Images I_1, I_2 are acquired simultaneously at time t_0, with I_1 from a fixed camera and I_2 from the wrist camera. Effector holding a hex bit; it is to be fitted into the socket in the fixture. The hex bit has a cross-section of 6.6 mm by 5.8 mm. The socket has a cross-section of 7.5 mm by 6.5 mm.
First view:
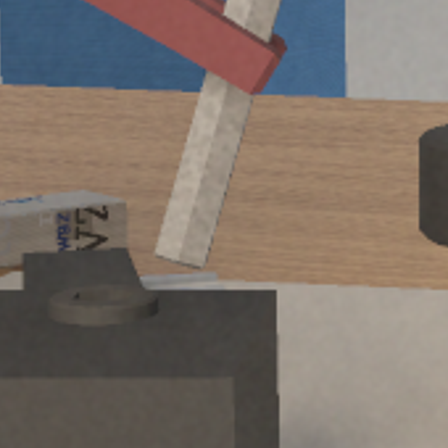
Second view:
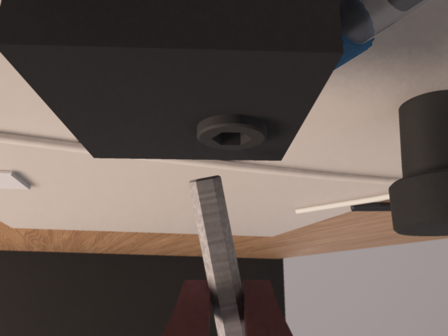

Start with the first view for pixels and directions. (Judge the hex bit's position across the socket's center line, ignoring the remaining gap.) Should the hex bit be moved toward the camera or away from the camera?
away from the camera
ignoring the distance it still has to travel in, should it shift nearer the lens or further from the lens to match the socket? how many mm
further from the lens, 6.6 mm
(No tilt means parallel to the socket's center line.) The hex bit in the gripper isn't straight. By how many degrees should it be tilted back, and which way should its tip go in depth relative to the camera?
9°, tip away from the camera
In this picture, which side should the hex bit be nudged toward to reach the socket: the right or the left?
It should be nudged toward the left.
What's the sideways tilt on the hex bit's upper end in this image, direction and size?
Right, 18°
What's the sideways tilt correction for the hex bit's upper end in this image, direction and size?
Left, 18°
